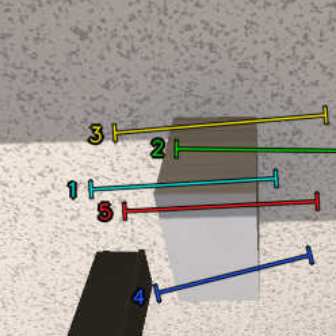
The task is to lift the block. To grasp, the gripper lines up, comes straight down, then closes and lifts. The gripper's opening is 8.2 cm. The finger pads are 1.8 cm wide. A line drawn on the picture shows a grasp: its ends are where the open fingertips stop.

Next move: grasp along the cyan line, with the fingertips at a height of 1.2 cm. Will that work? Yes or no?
Yes
